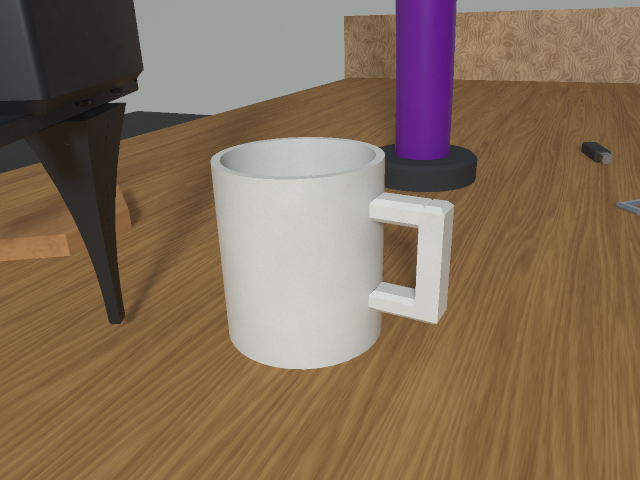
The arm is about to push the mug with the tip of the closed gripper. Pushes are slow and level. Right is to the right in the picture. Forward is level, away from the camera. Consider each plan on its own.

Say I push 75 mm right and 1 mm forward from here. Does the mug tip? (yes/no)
no

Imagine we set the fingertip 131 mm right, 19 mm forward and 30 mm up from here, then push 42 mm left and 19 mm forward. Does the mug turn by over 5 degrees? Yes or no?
Yes

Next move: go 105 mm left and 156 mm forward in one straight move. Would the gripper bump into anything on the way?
Yes.

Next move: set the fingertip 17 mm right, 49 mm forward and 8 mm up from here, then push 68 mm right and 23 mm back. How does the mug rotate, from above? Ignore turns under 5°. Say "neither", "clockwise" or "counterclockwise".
clockwise

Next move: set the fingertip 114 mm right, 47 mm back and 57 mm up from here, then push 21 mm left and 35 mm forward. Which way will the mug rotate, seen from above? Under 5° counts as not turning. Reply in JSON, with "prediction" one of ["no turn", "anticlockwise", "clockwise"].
{"prediction": "no turn"}

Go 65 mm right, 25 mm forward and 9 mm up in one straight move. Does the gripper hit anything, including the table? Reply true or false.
true

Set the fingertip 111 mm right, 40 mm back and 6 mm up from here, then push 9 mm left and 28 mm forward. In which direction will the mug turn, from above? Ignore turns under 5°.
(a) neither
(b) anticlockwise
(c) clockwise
b

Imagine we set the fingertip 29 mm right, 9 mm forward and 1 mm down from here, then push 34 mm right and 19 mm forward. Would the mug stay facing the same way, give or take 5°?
No

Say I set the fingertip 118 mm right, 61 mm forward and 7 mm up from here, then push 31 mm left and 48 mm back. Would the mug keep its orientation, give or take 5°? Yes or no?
No
